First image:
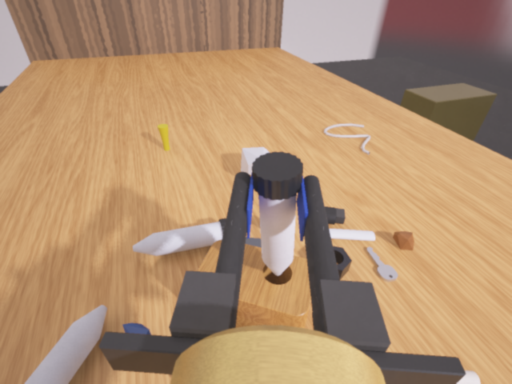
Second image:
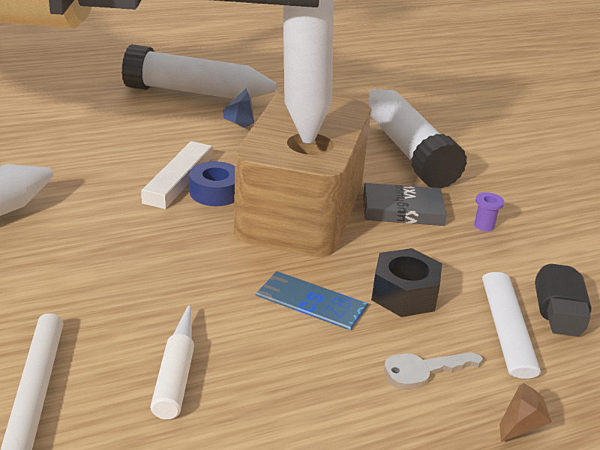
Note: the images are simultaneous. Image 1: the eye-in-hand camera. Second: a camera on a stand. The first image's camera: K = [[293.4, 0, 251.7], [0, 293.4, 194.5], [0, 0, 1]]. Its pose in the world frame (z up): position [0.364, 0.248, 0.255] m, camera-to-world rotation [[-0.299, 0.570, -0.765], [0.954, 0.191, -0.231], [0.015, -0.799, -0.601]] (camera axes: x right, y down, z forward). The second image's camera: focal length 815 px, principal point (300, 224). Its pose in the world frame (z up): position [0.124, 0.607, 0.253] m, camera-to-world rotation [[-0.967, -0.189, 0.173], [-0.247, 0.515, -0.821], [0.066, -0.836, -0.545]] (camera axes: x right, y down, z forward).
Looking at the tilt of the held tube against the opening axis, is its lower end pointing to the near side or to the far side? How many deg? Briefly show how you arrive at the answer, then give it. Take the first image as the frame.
If it were straight, the held tube would be seen about 39° from end-on
It's seen about 34° from end-on
Its upper end leans 39 - 34 = 5° to the near side, so its lower end points to the far side
Answer: Far side, 5°
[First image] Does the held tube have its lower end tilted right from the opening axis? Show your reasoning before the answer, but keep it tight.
Lower end at (277, 272)
50 mm back along its center line: (277, 232)
If it were straight, that would be at (282, 229)
The difference has a component of 4.2 px left
At about 1.35 px/mm, that's 4.2 / 1.35 = 3.1 mm
Its upper end leans asin(3.1 / 50) = 4° that way, so its lower end points right
Answer: Yes
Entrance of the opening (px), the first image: (277, 272)
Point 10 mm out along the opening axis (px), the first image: (278, 264)
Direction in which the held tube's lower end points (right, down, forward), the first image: [0.06, 0.76, 0.65]
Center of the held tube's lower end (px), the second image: (308, 140)
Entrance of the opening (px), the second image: (310, 143)
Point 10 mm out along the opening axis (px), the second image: (311, 126)
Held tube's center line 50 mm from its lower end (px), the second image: (308, 49)
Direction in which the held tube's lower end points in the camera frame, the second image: [0.00, 0.87, 0.49]
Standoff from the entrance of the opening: 1.6 mm
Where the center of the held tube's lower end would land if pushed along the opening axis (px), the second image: (308, 143)
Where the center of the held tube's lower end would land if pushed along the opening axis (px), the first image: (277, 273)
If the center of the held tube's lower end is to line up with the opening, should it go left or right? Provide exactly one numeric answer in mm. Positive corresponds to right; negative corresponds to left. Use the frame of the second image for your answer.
+1.3
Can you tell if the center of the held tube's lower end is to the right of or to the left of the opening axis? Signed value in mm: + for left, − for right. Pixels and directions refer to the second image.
+1.3
